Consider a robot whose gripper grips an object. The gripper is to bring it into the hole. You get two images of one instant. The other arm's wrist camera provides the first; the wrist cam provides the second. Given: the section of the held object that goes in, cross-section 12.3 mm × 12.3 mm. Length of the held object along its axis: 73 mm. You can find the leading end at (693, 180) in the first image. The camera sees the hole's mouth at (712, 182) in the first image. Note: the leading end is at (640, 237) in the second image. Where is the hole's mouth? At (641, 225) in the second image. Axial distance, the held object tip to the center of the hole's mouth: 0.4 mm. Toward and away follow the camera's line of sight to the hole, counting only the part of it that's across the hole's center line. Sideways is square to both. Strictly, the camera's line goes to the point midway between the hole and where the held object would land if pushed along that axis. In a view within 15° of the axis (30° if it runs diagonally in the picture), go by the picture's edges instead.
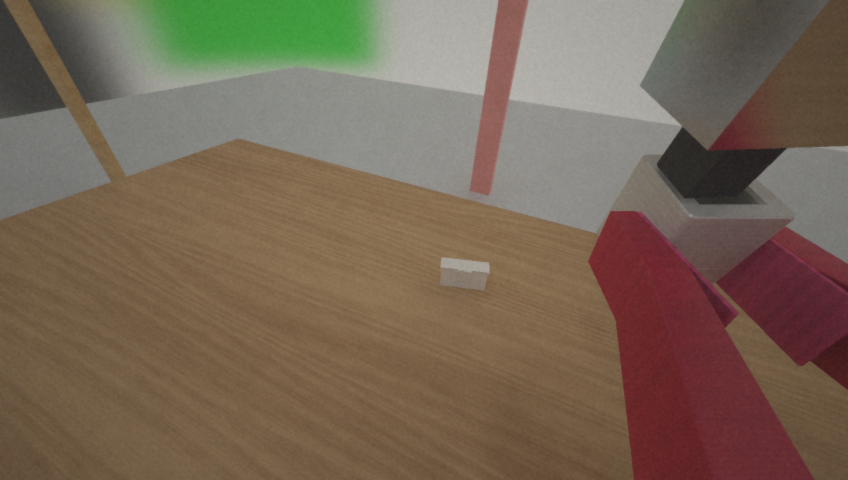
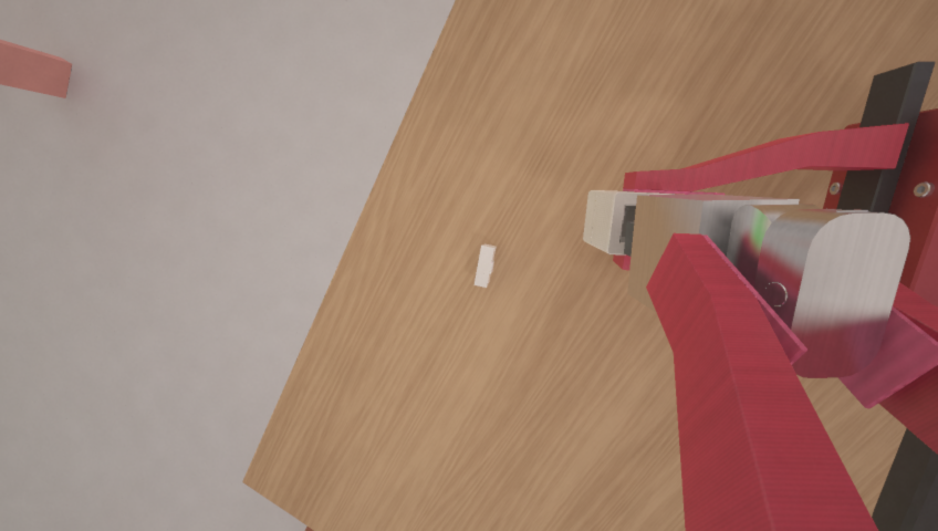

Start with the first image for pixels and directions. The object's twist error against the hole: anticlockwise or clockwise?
The twist error is anticlockwise.
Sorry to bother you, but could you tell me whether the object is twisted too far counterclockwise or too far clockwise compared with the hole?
Counterclockwise
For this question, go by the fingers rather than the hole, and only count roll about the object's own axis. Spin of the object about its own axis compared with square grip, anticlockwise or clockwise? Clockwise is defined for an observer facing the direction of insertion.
anticlockwise
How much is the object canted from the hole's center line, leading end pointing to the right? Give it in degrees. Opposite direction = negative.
-1
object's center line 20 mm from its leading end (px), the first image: (763, 98)
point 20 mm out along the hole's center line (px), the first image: (784, 99)
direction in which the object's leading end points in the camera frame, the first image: [-0.01, 0.64, 0.77]
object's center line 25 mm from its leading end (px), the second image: (681, 249)
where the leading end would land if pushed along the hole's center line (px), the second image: (639, 237)
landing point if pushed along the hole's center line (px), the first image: (692, 181)
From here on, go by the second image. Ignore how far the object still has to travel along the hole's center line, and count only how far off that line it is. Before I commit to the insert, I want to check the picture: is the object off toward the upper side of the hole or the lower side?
It's off toward the lower side in the picture.
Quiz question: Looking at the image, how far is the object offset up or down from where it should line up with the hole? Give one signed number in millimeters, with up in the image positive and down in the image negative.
-5 mm
